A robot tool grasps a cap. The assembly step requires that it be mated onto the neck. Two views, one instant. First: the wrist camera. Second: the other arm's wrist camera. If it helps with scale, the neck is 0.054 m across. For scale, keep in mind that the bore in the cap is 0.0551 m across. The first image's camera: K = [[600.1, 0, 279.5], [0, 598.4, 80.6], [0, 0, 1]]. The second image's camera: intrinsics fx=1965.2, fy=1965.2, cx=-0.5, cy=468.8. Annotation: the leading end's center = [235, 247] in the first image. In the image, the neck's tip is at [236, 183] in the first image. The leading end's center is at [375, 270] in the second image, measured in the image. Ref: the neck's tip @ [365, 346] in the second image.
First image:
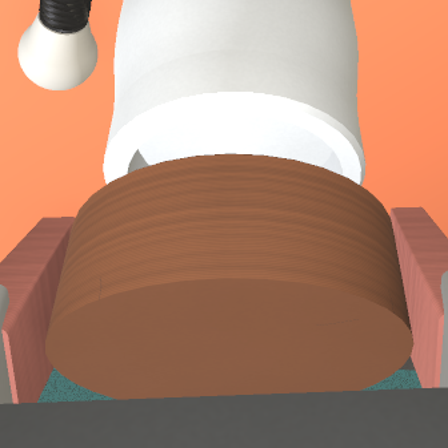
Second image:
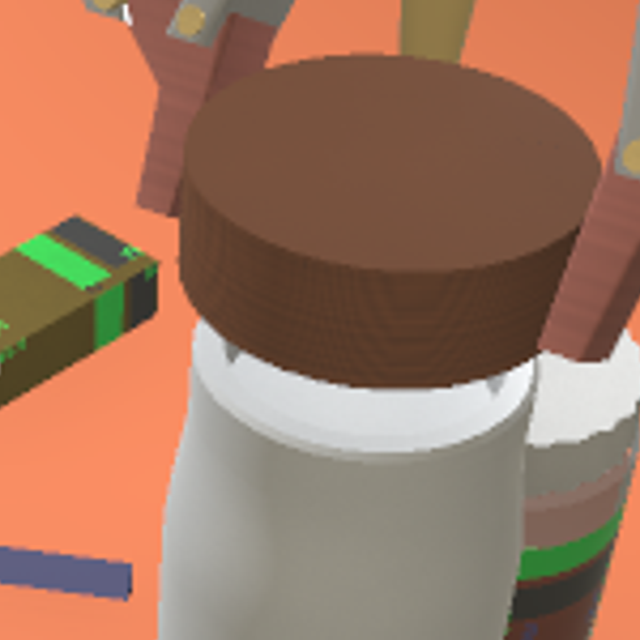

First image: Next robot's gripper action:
It's lined up and straight, so push it straight on.
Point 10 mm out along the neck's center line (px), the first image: [235, 226]
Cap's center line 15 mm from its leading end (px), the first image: [233, 326]
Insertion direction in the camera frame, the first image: [-0.04, -0.72, 0.69]
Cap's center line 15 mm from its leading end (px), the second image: [386, 186]
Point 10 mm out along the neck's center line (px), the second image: [372, 294]
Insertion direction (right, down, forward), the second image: [0.01, 0.76, 0.65]
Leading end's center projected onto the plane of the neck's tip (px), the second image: [365, 346]
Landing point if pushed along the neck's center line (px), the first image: [236, 183]
